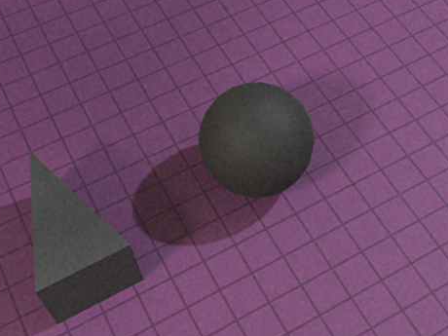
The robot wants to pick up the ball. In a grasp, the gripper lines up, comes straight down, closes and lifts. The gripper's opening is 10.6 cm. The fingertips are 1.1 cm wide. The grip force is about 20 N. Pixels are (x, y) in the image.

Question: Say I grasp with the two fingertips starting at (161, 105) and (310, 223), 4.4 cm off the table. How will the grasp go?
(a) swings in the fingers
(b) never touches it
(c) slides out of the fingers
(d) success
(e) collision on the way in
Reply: c
